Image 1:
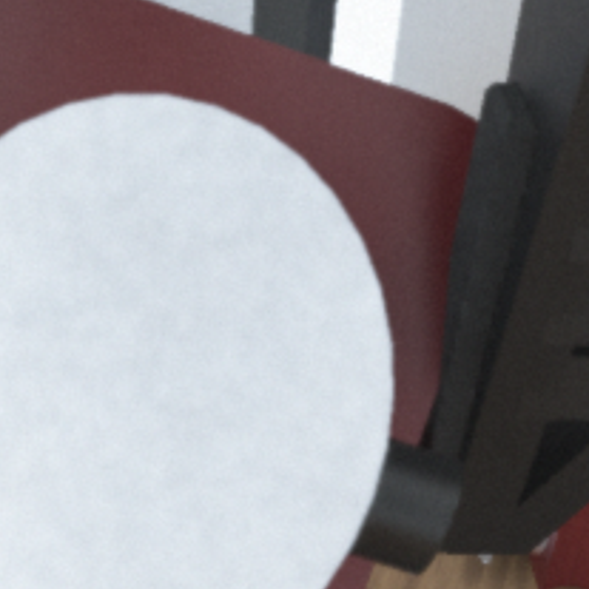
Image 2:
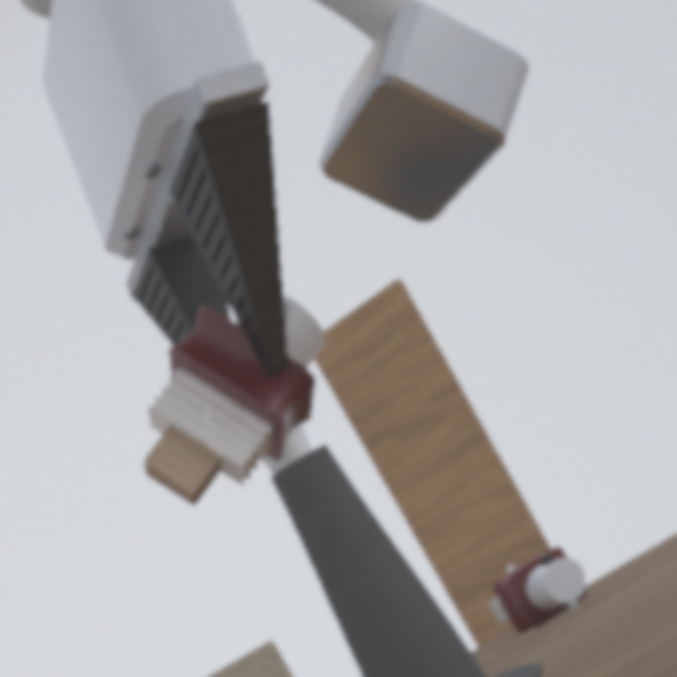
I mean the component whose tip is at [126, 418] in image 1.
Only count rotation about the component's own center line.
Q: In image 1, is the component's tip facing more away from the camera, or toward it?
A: away
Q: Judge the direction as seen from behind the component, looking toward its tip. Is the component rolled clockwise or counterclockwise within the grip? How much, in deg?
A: 16° clockwise
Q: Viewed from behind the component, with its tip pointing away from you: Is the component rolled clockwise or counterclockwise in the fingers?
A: clockwise
